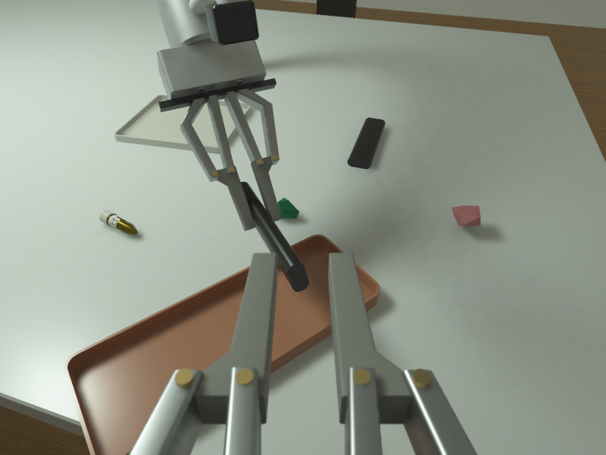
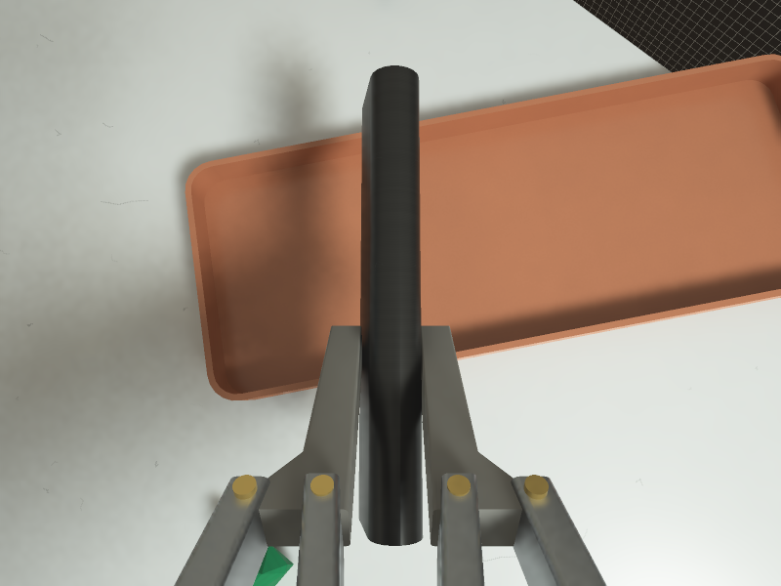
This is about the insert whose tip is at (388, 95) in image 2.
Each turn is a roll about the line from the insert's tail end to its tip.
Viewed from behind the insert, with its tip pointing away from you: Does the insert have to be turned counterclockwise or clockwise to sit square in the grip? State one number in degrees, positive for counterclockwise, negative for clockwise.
10
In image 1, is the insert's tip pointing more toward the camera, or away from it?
toward
